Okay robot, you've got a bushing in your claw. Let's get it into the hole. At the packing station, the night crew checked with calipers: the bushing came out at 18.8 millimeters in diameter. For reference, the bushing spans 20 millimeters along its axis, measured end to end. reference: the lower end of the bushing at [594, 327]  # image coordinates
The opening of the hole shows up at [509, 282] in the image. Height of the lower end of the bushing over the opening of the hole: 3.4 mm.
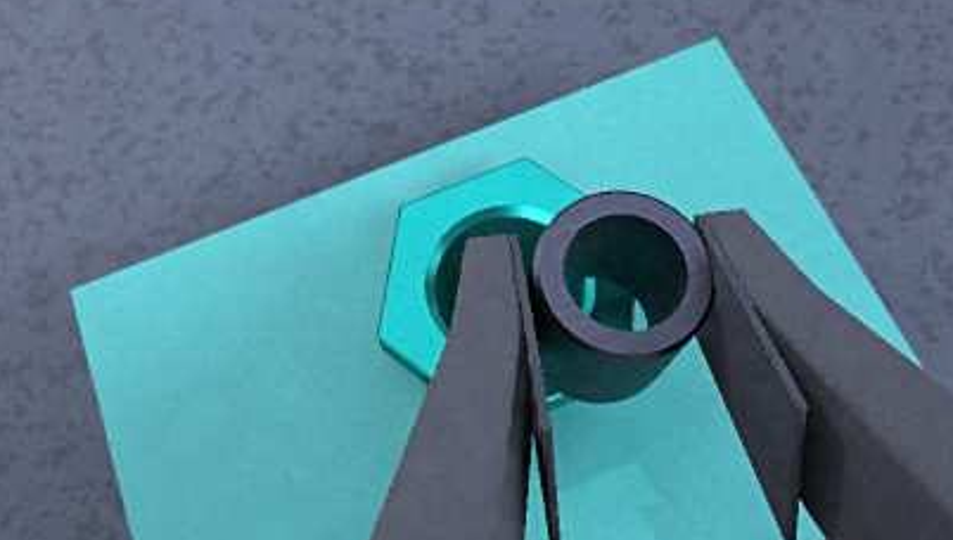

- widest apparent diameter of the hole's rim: 153 px
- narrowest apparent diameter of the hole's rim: 143 px
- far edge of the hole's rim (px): [515, 213]
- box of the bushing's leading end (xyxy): [517, 256, 672, 403]
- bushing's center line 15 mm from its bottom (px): [616, 287]
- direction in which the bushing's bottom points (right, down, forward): [0.01, 0.38, 0.93]
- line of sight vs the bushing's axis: 19°
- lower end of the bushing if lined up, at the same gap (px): [508, 273]
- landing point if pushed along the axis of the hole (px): [593, 335]

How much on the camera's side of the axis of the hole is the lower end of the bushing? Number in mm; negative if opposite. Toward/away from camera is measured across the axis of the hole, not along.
6.1

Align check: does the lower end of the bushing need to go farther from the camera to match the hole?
yes

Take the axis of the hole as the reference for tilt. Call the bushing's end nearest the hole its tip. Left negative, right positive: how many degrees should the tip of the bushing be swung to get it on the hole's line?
5°
